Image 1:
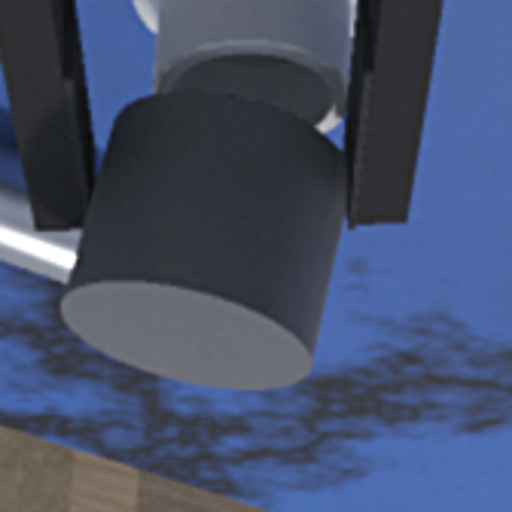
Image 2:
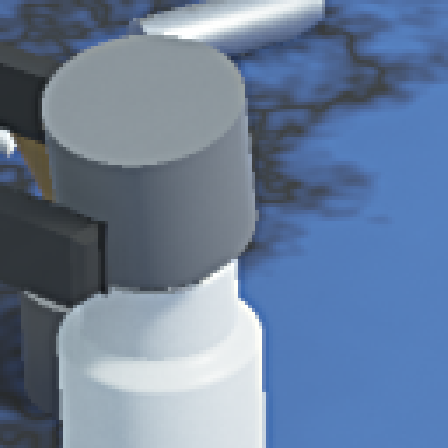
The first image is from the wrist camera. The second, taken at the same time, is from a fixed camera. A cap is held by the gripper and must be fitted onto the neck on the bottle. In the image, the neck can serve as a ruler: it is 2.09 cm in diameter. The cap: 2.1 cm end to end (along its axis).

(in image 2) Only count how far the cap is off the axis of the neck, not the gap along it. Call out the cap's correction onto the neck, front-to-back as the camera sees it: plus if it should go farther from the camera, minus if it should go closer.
+2.6 mm
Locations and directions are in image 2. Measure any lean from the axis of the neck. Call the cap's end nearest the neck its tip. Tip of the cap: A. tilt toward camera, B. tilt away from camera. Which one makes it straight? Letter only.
A
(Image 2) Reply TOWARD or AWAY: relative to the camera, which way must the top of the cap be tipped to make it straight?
AWAY
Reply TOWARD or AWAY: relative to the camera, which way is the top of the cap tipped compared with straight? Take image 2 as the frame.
TOWARD
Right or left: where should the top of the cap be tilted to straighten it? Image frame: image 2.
right
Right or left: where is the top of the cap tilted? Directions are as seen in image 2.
left
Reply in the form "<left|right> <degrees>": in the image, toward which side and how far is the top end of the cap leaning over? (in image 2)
left 4
